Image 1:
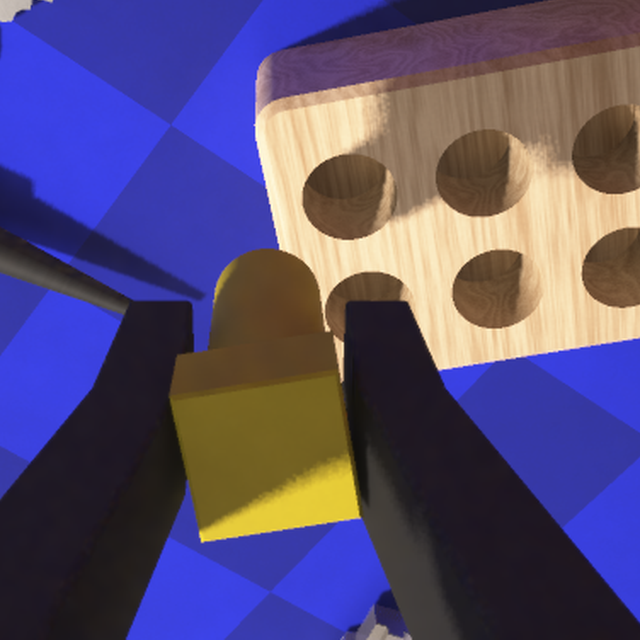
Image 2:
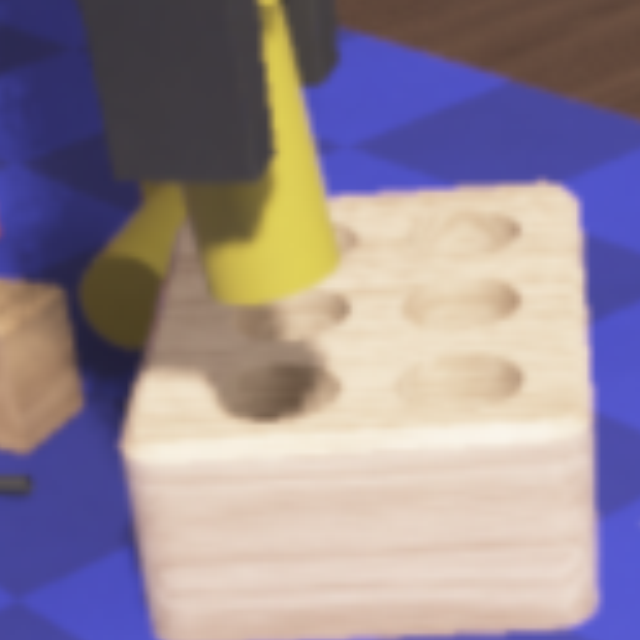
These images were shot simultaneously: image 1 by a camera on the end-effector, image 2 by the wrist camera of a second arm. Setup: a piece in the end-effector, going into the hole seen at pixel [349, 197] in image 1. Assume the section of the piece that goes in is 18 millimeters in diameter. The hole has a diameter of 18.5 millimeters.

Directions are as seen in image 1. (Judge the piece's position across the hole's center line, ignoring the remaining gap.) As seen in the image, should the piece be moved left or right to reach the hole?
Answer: Right
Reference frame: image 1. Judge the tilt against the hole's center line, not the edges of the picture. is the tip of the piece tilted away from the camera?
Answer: yes
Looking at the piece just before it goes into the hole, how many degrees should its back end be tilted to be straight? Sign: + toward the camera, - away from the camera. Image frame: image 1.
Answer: -8°
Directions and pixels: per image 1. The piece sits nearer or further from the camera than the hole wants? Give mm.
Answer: Further, 5 mm.
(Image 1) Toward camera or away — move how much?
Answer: 5 mm toward the camera.
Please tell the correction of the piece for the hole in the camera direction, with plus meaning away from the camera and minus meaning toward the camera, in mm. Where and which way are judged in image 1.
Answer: -5 mm
